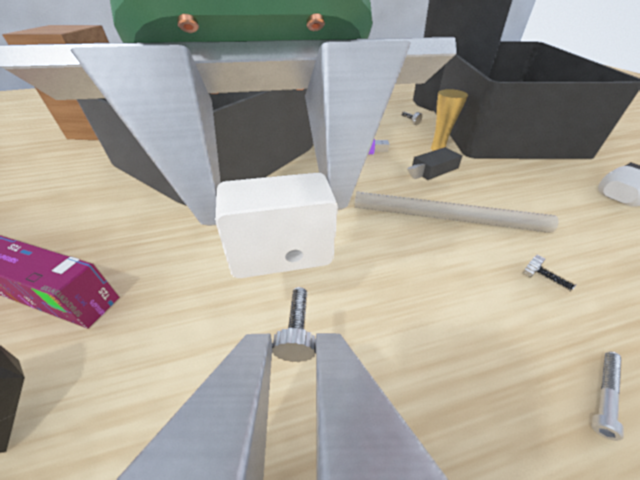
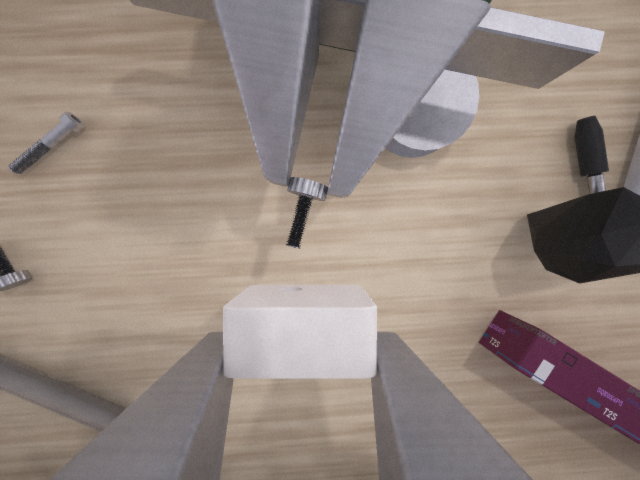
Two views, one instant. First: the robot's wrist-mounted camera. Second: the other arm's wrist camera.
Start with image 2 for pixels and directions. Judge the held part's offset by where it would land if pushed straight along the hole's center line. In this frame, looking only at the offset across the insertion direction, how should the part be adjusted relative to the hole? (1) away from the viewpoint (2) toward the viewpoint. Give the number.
2
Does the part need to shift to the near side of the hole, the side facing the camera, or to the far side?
near
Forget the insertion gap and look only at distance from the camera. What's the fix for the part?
Move it toward the camera.
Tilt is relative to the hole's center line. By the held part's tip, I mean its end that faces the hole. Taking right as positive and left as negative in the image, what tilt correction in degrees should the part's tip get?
15°
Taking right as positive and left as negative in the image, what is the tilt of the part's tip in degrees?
-15°
